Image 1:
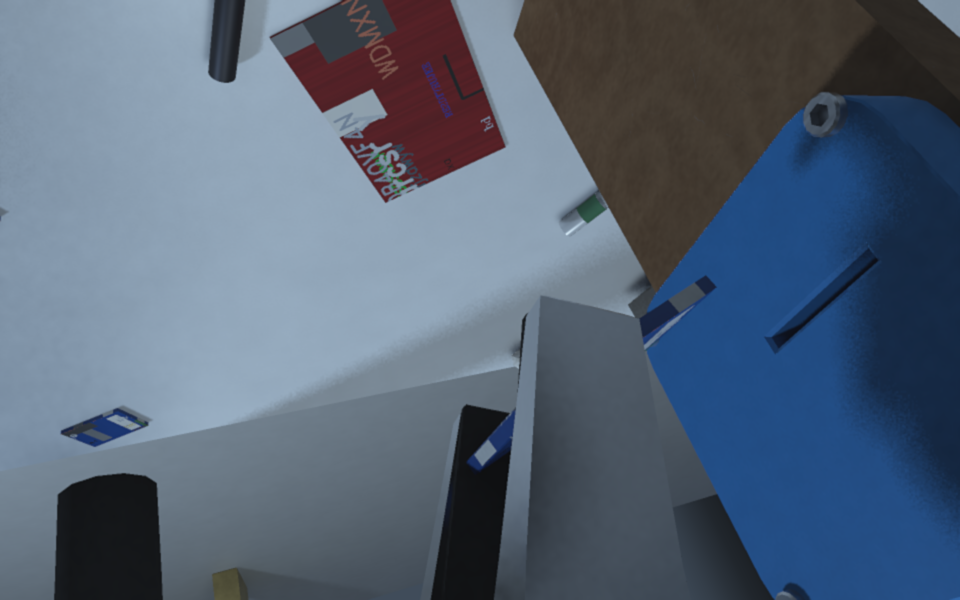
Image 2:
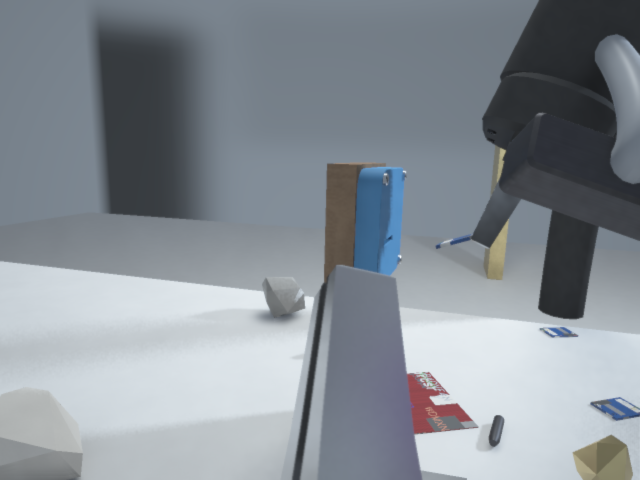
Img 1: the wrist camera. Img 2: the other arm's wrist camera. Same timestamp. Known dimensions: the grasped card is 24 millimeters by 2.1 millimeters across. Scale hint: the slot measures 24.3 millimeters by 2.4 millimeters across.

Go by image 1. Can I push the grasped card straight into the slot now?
No. Swing the grasped card's back end 18° up in the image and 11° farther from the camera, pivoting on its leading end. Twist it 5° counterclockwise, as seen from its back end. Then push it straight in.
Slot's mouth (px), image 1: (816, 303)
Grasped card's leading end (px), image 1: (662, 325)
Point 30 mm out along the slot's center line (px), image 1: (666, 325)
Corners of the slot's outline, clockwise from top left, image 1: (768, 337), (865, 248), (875, 261), (775, 349)
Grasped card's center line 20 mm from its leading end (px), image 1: (569, 390)
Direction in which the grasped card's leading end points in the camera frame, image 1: [0.75, -0.39, 0.54]
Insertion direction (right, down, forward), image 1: [0.92, -0.11, 0.38]
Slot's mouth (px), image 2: (388, 240)
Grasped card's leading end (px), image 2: (438, 245)
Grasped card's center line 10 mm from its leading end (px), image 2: (455, 241)
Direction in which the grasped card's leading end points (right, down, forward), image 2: [-0.88, 0.27, 0.39]
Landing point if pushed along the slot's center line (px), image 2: (388, 240)
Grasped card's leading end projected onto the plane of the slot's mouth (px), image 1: (816, 302)
